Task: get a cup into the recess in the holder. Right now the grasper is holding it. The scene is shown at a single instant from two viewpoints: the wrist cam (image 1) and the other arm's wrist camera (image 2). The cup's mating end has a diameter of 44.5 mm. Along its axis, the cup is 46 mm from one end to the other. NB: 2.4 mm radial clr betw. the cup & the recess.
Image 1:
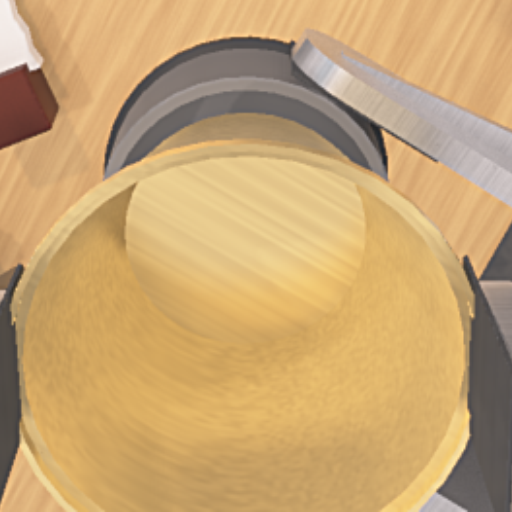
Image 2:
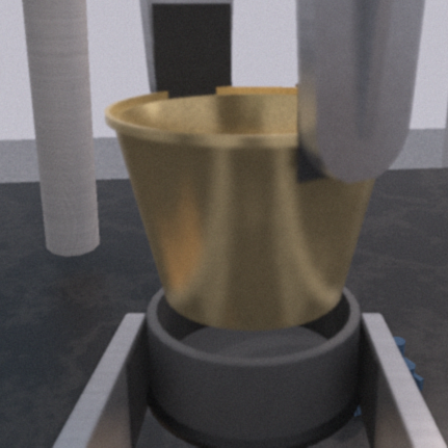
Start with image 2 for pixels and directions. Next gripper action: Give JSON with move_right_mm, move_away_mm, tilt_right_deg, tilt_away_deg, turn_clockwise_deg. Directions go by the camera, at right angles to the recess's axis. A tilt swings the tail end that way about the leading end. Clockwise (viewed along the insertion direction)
{"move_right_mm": 0.0, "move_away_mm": 0.0, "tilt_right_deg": 0, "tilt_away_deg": 0, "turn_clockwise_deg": 0}
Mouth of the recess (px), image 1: (246, 219)
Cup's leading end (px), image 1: (245, 232)
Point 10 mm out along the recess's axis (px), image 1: (245, 243)
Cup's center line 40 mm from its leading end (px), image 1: (244, 351)
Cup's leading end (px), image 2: (253, 285)
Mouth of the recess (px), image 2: (253, 304)
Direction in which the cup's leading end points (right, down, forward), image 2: [0.00, 0.96, 0.29]
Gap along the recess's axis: 5.3 mm
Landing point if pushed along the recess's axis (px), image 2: (253, 304)
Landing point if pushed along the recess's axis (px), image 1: (246, 219)
